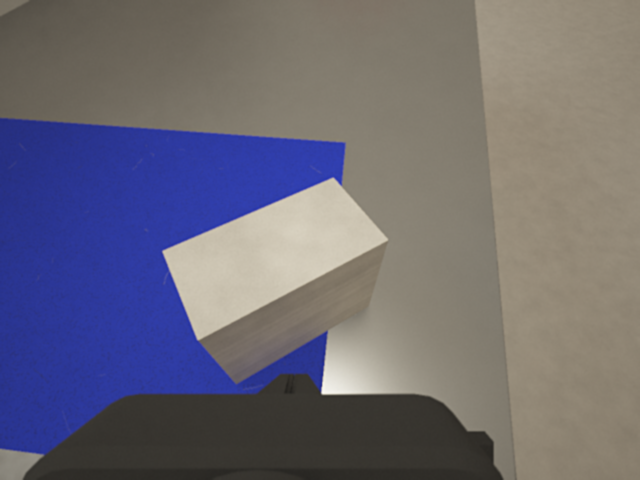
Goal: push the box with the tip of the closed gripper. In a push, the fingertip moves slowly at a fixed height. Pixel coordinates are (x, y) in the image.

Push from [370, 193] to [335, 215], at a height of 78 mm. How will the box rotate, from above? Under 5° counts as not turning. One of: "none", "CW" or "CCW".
none
